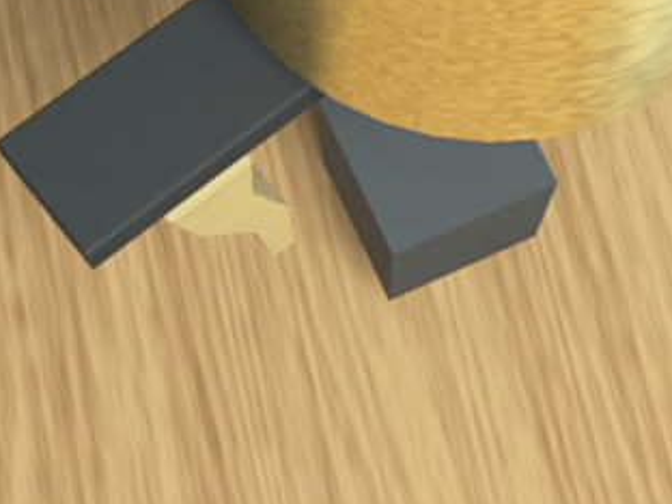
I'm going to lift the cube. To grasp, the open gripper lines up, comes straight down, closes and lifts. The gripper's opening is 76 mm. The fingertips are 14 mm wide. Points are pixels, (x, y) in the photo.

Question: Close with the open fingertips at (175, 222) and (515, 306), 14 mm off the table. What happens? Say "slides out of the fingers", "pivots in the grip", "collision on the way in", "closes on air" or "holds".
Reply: slides out of the fingers
